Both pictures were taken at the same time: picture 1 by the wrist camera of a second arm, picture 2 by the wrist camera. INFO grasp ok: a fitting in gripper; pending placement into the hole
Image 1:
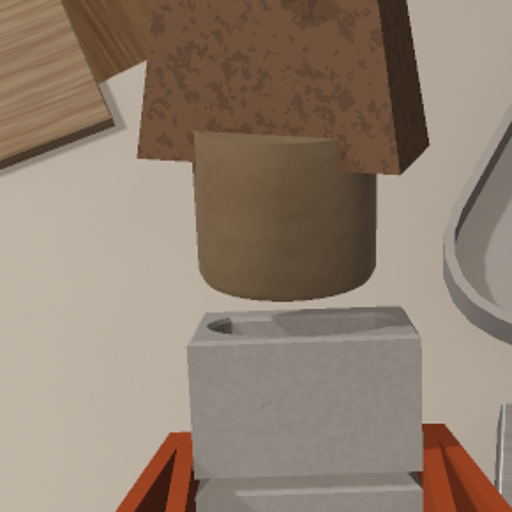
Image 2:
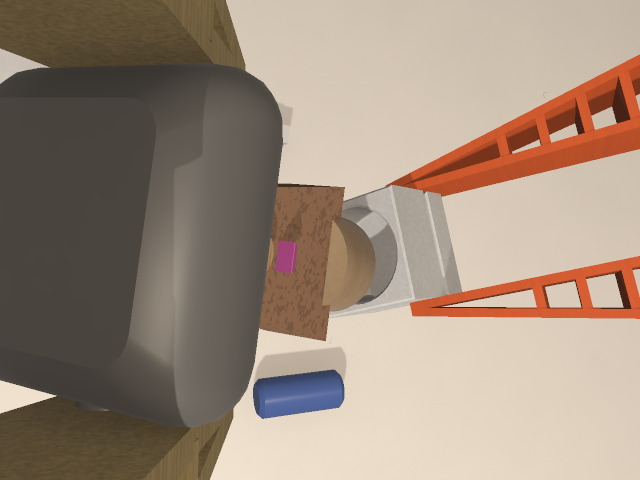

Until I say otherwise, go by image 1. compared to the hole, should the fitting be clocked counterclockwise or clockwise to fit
counterclockwise
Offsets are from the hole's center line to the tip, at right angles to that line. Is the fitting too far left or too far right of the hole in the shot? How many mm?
Left, 1.4 mm
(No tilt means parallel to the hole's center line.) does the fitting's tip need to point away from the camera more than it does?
no
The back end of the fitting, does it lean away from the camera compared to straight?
No
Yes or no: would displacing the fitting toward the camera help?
Yes
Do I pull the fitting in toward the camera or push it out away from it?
Pull it in toward the camera, 2.2 mm.
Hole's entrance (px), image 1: (303, 322)
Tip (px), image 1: (287, 272)
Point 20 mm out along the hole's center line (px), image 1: (296, 122)
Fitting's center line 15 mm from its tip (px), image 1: (283, 127)
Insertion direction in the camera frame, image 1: [0.03, 0.96, 0.27]
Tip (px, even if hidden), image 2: (332, 264)
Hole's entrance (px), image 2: (353, 254)
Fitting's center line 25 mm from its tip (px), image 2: (271, 255)
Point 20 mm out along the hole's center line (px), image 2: (290, 253)
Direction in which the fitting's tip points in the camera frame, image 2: [0.41, 0.09, 0.91]
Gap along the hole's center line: 4.9 mm
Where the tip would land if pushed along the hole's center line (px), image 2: (346, 263)
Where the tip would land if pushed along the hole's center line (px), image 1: (289, 320)
